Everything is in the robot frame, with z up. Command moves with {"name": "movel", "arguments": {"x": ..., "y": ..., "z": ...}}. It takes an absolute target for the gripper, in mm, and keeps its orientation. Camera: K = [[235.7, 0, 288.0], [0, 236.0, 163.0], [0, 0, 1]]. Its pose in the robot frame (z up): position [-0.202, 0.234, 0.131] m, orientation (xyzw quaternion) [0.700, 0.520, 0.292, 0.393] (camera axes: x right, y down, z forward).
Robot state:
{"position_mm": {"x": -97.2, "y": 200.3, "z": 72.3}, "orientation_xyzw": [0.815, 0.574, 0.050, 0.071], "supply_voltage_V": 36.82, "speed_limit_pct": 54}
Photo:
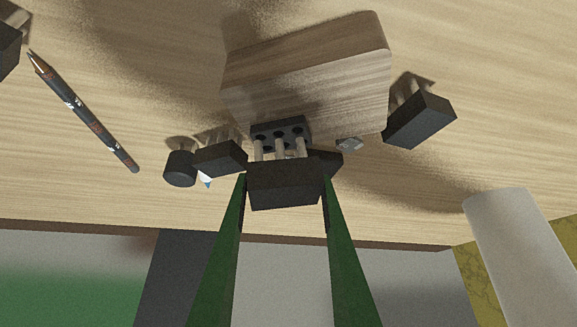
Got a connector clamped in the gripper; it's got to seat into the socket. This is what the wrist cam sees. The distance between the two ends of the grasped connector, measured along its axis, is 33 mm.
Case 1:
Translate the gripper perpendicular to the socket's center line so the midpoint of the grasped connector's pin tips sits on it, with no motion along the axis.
{"name": "movel", "arguments": {"x": -90.2, "y": 199.8, "z": 72.3}}

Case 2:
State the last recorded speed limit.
54%
